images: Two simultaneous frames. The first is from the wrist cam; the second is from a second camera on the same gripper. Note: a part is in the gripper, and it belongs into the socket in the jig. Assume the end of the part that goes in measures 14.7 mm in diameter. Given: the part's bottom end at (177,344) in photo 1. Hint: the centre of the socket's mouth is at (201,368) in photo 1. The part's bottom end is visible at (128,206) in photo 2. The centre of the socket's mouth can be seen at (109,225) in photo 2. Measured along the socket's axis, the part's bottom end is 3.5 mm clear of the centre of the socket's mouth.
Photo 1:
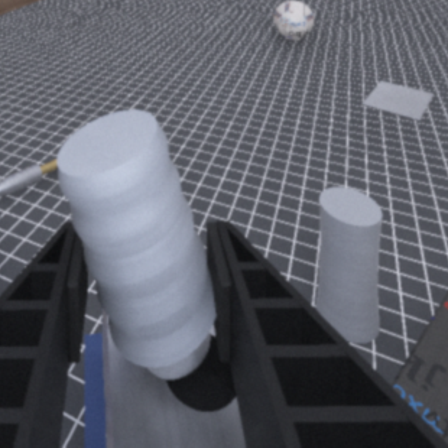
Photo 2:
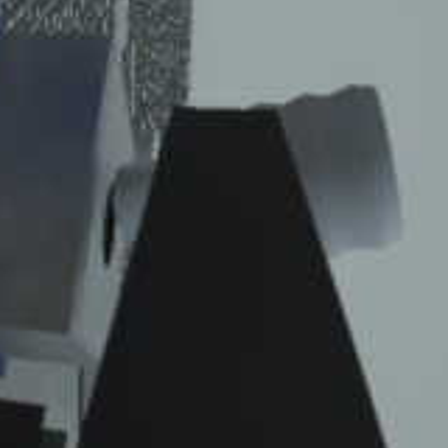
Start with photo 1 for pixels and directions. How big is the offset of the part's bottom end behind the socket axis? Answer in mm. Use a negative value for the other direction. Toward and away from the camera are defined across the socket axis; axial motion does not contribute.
1.2
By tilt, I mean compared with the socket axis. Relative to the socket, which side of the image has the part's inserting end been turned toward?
Right
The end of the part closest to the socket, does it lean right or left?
It leans right.
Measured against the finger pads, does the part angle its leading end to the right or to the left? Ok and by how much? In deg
right, 18 degrees
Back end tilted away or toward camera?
away
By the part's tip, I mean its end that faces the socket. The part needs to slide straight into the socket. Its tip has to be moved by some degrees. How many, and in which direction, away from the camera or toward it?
3 degrees, away from the camera.
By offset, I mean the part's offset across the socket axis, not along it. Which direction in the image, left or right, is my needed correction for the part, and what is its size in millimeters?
Right, 4.9 mm
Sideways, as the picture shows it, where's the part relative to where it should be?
Too far left
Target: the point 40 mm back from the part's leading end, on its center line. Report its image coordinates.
(113,159)
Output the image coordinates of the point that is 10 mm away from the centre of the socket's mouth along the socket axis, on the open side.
(201,322)
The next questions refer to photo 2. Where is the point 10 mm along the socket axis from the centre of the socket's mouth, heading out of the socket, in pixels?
(166,229)
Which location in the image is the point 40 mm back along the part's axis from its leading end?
(362,166)
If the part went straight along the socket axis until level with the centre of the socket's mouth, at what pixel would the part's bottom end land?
(108,204)
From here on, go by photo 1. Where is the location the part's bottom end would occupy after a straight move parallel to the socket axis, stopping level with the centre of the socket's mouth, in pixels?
(177,359)
